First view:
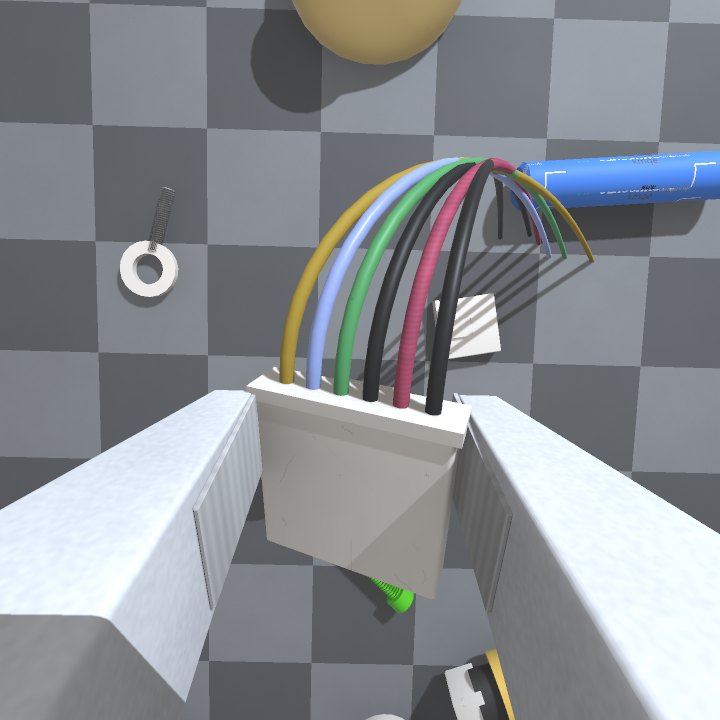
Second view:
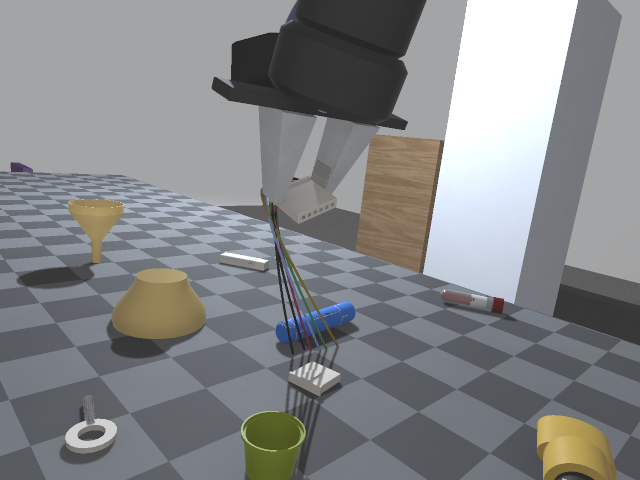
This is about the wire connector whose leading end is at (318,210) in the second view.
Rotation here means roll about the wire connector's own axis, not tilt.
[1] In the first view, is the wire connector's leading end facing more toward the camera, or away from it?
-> Away
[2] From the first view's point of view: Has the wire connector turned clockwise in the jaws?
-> Yes
